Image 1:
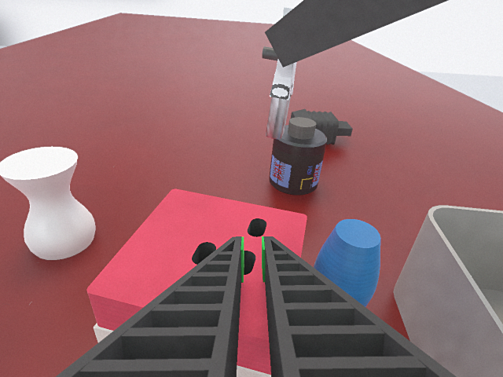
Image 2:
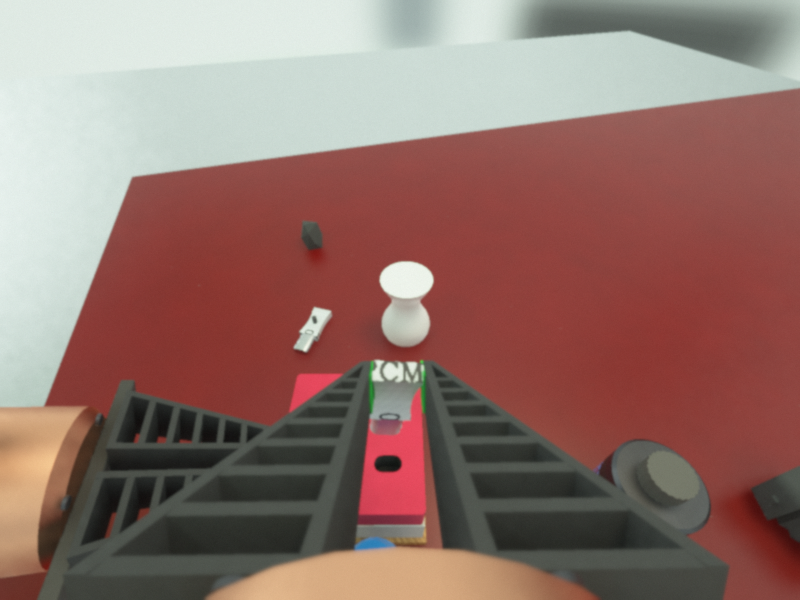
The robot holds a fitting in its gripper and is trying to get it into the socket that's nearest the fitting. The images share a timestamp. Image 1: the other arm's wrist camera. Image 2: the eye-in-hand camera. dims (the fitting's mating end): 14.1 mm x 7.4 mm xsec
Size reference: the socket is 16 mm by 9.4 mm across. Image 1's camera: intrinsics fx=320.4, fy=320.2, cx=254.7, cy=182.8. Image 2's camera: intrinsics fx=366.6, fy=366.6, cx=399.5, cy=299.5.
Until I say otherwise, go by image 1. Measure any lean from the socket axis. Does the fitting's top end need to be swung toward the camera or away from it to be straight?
The top end needs to be swung toward the camera.

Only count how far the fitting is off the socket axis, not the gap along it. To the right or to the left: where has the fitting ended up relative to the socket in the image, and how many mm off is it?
To the right, 3.7 mm

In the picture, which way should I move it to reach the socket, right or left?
left

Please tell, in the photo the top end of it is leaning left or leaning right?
right
